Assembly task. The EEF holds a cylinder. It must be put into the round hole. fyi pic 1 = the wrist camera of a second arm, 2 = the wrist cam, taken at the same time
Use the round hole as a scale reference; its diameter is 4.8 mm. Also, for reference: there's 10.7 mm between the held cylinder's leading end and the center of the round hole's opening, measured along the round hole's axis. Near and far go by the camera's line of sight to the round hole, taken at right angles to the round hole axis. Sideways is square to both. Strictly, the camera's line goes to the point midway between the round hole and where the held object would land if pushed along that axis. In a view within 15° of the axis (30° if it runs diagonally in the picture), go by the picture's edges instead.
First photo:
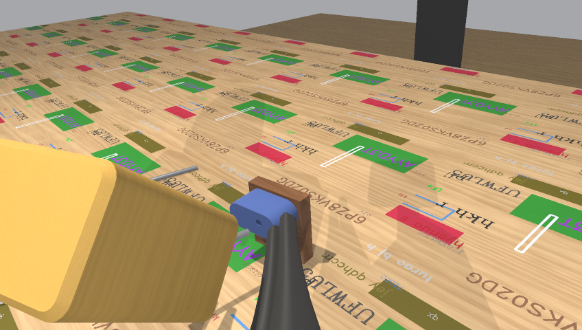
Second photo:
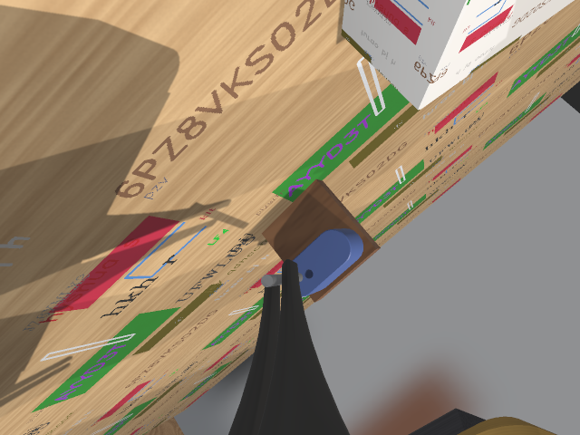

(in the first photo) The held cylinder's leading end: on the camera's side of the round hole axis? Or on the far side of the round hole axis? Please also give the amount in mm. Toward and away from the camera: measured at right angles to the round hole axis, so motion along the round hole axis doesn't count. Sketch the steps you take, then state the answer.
The first photo: tip at (248, 231), round hole at (258, 222)
The second photo: tip at (298, 277), round hole at (308, 274)
Let g be the gap along the axis, d the offset away from the first photo's camera, and s the offset downward in the first photo
s ≈ 0.9 mm
In the first photo it looks 8.5 mm out along the axis: 0.83 g + 0.56 d = 8.5
In the second photo it looks 0.1 mm across the axis (down is positive): -0.91 d - 0.41 s = 0.1
Solving: g = 10.6 mm, d = -0.5 mm
=> camera's side, 0.5 mm
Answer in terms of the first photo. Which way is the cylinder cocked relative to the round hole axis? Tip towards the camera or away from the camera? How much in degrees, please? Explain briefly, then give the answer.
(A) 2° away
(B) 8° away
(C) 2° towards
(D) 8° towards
If it were straight, the cylinder would be seen about 57° from end-on
It's seen about 65° from end-on
Its tail end leans 65 - 57 = 8° away from the camera, so its tip points towards the camera
=> D
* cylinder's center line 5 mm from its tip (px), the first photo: (241, 234)
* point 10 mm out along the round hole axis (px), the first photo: (247, 230)
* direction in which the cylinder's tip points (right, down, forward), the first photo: [0.80, -0.26, 0.54]
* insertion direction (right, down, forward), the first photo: [0.64, -0.39, 0.67]
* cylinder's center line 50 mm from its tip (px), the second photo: (271, 280)
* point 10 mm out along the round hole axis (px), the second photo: (300, 276)
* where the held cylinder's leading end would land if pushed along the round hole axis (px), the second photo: (307, 274)
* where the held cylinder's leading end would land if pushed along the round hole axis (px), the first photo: (259, 223)
